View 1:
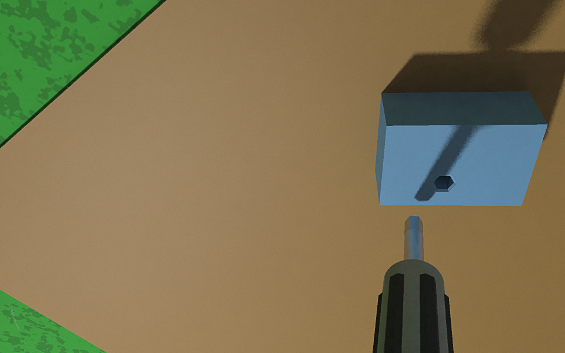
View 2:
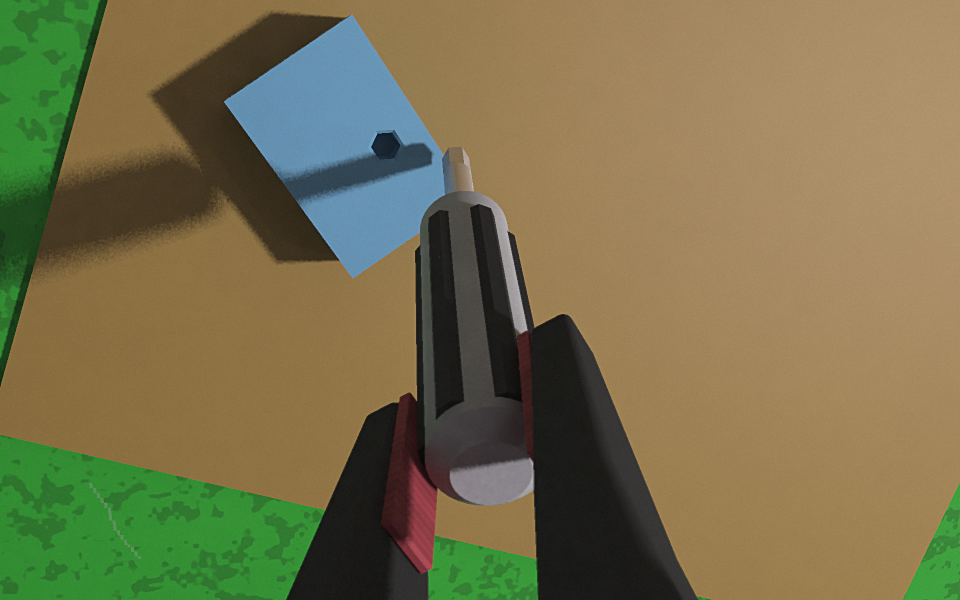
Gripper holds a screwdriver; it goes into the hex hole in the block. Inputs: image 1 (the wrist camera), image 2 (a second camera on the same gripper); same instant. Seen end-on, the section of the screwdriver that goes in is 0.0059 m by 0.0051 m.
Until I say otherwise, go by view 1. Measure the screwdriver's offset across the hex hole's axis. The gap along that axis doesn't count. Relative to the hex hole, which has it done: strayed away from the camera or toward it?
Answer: away
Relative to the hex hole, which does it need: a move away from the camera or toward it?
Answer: toward
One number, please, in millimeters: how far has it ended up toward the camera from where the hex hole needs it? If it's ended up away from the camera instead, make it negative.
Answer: -7.9 mm
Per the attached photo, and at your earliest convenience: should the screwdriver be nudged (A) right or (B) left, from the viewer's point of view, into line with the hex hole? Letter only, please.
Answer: A
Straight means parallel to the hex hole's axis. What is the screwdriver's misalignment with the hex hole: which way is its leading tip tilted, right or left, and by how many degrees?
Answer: Right, 4 degrees
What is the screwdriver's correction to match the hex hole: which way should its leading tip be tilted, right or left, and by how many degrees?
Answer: Left, 4 degrees
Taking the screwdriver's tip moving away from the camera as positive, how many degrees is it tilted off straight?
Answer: 17°
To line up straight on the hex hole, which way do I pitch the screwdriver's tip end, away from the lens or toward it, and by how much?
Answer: Toward the lens, 17°
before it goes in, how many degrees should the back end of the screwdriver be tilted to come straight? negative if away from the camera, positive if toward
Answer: -17°
